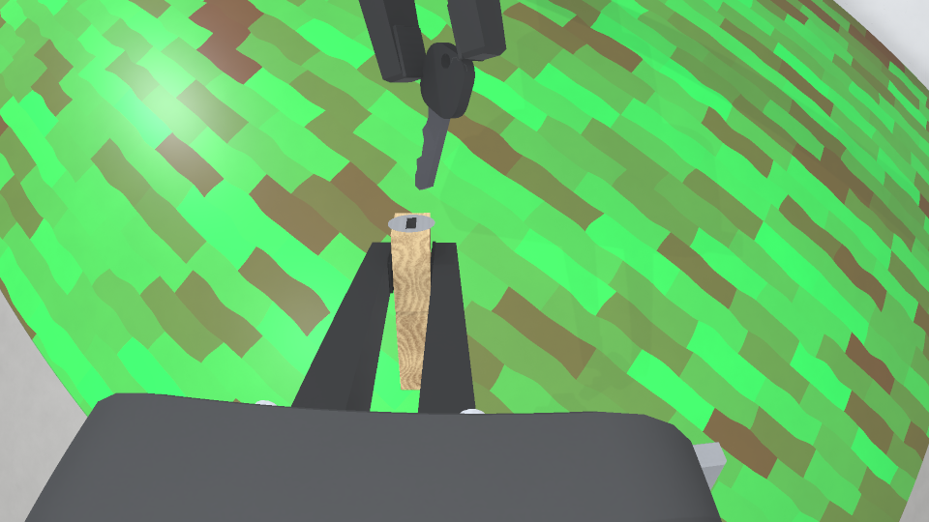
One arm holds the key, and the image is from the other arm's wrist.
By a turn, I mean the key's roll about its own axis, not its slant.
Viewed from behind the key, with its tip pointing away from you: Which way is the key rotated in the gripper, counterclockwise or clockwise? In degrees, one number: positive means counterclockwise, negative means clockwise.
-27
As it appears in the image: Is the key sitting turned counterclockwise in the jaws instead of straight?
No
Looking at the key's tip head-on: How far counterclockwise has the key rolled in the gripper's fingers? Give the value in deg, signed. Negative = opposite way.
+27
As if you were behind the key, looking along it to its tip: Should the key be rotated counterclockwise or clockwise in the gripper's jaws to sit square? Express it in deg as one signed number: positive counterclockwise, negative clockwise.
+27
